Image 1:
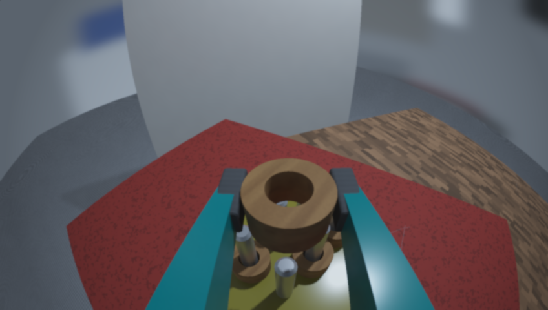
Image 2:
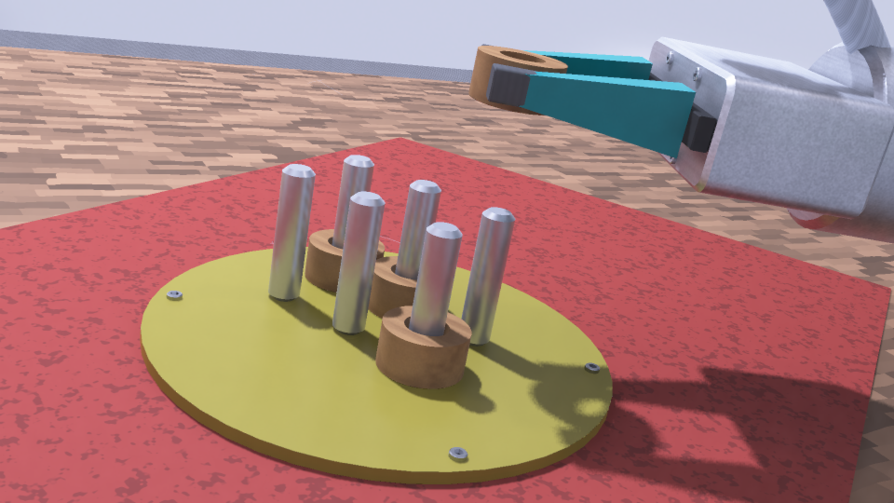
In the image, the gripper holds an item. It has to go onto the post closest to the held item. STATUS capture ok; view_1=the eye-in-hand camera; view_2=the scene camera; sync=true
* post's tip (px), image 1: (286, 265)
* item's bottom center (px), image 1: (288, 216)
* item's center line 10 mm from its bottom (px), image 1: (288, 200)
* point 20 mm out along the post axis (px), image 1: (286, 249)
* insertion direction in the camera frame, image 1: [0.00, 0.81, 0.59]
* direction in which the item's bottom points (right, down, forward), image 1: [0.01, 0.80, 0.61]
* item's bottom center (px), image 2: (512, 102)
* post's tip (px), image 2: (499, 211)
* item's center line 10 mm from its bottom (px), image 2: (518, 75)
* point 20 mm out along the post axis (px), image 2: (510, 161)
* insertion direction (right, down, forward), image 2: [-0.17, 0.93, 0.33]
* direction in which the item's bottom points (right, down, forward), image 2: [-0.19, 0.92, 0.34]
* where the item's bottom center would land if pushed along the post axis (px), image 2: (491, 209)
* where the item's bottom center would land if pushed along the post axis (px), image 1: (286, 260)
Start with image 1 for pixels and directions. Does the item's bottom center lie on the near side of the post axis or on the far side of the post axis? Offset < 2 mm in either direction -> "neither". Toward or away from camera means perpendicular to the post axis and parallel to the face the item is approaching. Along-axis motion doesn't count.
far side
